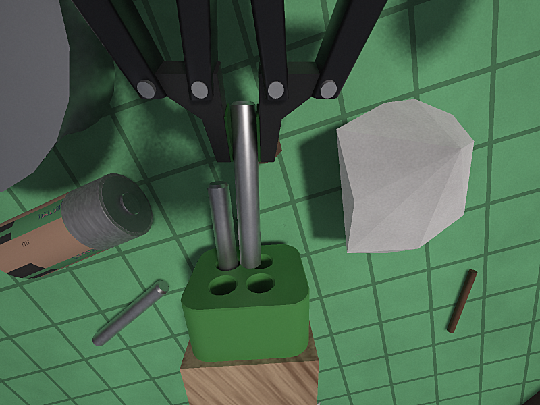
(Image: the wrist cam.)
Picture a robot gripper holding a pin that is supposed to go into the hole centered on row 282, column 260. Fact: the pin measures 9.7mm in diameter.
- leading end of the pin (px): (250, 264)
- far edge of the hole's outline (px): (259, 274)
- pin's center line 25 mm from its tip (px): (248, 214)
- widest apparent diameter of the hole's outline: 26 px
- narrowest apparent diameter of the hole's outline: 17 px
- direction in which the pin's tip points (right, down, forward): [0.01, 0.94, 0.34]
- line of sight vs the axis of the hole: 51°
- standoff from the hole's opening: 5 mm
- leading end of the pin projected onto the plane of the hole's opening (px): (251, 272)
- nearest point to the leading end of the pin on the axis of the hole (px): (259, 273)
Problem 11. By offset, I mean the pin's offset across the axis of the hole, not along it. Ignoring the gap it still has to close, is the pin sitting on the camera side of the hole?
No
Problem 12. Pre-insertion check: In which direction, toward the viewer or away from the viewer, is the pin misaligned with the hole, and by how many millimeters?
Away from the viewer, 8 mm
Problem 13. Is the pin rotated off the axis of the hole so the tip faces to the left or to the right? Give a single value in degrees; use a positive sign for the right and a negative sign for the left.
-2
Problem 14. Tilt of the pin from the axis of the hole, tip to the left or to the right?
left
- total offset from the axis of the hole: 9 mm
